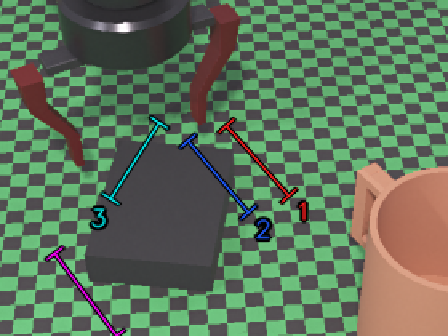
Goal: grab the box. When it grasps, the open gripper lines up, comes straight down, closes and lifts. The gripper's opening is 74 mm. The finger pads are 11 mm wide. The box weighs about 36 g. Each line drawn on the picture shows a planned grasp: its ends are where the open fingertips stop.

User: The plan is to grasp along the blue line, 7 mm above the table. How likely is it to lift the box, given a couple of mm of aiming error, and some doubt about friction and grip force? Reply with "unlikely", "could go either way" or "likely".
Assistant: unlikely
